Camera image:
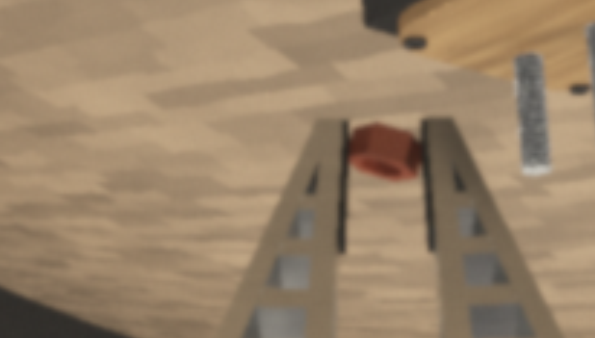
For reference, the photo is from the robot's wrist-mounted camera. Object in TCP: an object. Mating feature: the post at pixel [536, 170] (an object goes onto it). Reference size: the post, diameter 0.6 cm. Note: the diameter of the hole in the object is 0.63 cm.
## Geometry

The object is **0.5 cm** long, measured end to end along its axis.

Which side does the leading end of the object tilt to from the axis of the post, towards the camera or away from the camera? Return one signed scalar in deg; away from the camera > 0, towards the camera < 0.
6
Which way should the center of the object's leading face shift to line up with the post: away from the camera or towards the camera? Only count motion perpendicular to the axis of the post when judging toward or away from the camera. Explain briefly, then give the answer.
Leading end at (389, 136), post at (536, 170)
Gap along the axis ≈ 1.6 mm
Pushed straight on, it lands at (389, 126)
Its miss has a component of 51.9 px towards the camera
Scale that way ≈ 1.56 px/mm
Offset = 51.9 / 1.56 = 33.3 mm
=> away
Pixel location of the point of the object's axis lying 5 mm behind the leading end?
(381, 167)
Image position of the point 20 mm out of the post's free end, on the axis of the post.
(544, 277)
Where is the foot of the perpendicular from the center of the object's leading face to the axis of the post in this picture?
(537, 179)
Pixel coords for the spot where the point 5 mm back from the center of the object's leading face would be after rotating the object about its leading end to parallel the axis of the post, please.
(390, 169)
